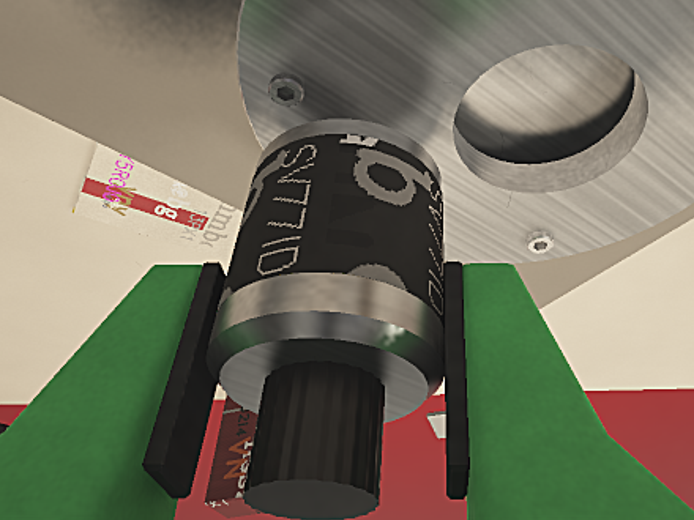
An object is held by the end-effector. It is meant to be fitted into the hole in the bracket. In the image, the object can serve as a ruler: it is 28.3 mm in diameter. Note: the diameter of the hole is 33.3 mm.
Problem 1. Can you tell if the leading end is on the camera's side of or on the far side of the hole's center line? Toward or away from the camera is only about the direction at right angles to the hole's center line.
Camera's side
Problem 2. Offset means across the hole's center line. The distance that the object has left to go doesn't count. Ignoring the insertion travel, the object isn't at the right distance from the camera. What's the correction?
Move it farther from the camera.
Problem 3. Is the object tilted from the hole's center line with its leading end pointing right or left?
Right
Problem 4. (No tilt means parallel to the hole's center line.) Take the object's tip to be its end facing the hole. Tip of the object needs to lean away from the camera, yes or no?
Yes
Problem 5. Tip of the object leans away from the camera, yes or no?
No
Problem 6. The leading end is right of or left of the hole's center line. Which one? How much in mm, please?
33.0 mm left
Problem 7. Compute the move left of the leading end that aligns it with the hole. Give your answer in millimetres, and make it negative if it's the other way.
-33.0
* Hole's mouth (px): (549, 126)
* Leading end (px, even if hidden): (351, 177)
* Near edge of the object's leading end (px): (334, 120)
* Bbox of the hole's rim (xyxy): [453, 44, 647, 193]
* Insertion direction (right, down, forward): [-0.04, -0.67, 0.74]
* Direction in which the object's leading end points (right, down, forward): [0.01, -0.71, 0.71]
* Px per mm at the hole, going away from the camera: 4.4
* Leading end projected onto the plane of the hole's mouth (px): (354, 125)
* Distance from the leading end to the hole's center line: 33.3 mm
